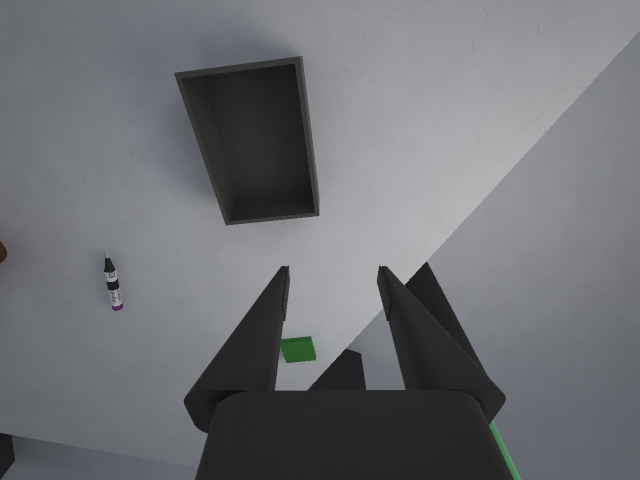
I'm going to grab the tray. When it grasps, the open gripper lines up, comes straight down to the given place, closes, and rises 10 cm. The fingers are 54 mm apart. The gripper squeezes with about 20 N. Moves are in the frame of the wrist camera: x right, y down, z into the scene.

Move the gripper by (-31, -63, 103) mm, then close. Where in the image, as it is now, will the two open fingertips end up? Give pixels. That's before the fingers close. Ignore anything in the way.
(268, 196) and (324, 196)

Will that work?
Yes.

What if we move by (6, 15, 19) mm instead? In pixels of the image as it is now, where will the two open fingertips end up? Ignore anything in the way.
(301, 292) and (381, 292)

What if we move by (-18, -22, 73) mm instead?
(277, 238) and (339, 238)

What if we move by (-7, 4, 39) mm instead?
(286, 272) and (358, 272)

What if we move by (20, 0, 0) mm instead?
(322, 273) and (410, 273)
